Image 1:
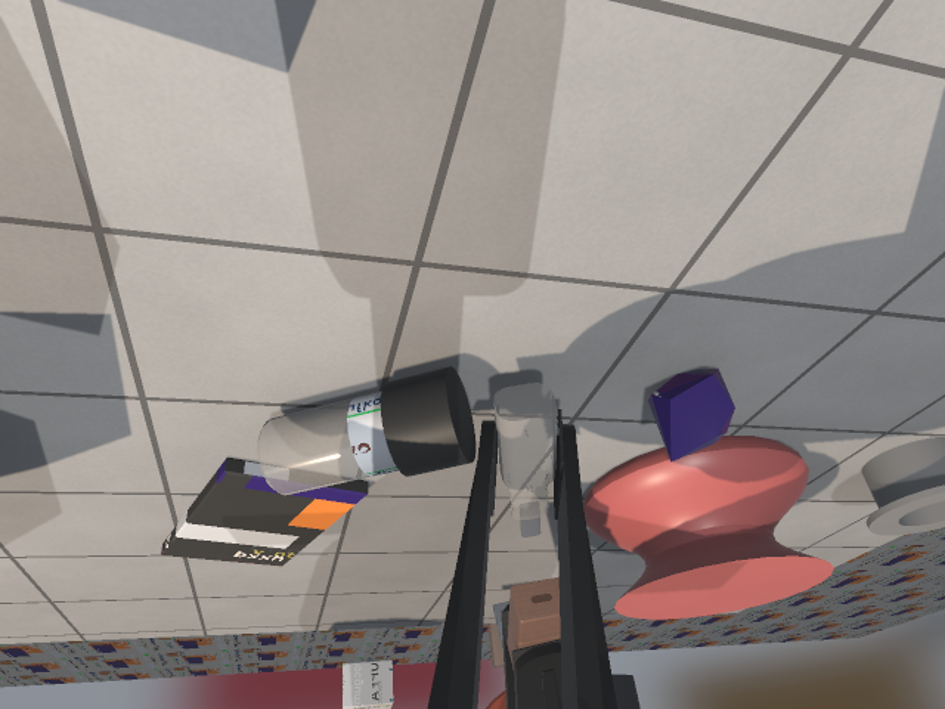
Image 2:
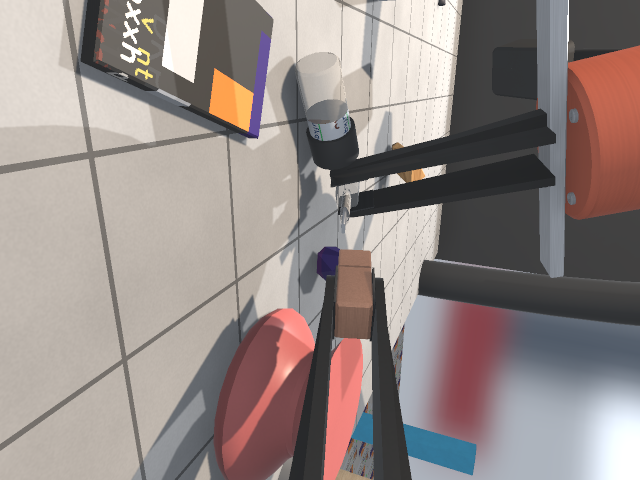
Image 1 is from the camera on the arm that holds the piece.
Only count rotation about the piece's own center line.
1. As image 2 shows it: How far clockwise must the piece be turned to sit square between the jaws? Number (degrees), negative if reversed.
-13
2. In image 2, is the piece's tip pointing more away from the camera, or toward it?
Toward
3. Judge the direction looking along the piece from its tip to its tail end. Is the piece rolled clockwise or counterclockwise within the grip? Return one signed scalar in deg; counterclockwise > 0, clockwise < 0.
-13
